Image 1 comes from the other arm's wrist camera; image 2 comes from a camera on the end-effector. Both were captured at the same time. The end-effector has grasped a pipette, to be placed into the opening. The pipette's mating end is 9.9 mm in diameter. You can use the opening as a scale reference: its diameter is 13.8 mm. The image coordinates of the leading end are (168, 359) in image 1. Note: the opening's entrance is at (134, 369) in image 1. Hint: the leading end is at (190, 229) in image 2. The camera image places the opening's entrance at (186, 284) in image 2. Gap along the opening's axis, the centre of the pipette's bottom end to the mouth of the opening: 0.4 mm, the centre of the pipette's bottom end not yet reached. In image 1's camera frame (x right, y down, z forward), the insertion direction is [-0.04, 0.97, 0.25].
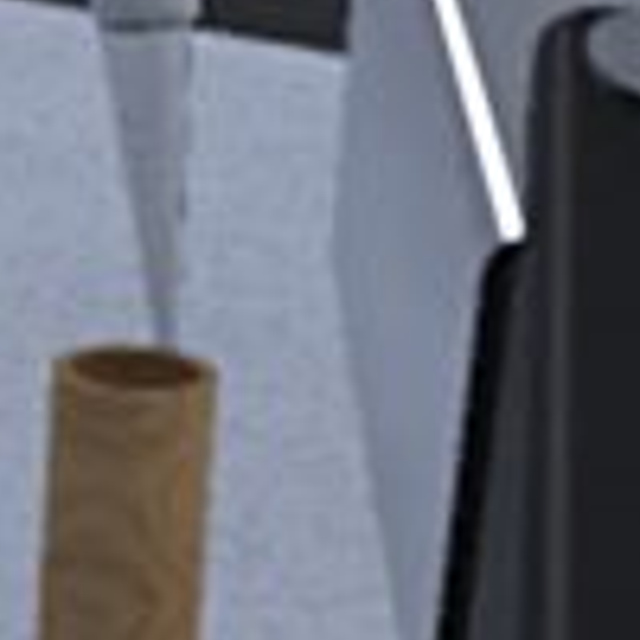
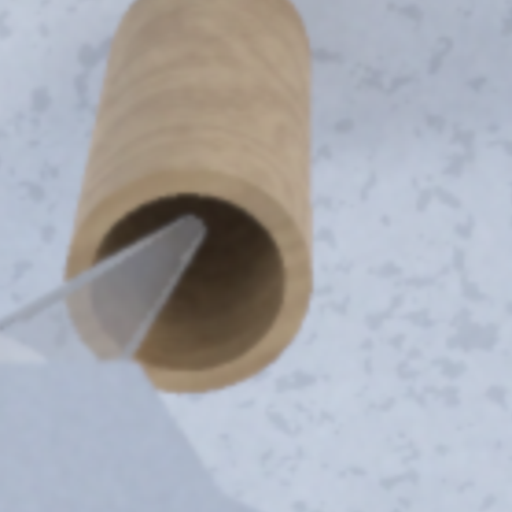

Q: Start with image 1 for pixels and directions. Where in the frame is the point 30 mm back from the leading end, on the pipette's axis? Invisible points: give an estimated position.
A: (149, 73)

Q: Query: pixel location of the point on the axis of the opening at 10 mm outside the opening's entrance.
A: (140, 277)

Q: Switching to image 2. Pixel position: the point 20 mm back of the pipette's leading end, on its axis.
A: (88, 329)

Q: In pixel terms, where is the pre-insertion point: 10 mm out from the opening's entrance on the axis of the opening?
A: (180, 348)

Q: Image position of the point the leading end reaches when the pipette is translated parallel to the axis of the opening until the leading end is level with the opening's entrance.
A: (191, 227)

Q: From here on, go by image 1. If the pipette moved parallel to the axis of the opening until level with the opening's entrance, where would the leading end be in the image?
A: (167, 363)

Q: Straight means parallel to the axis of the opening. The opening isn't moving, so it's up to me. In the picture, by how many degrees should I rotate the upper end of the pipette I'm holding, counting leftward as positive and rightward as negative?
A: -7.5°

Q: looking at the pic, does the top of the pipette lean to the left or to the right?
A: left

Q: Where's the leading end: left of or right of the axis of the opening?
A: Right

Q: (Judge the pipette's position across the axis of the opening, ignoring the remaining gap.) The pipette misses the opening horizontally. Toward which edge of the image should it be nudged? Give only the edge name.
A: left

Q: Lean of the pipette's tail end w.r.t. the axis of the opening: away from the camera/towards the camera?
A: Away

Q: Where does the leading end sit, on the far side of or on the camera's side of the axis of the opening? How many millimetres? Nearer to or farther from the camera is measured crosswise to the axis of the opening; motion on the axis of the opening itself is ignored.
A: Far side, 2.8 mm
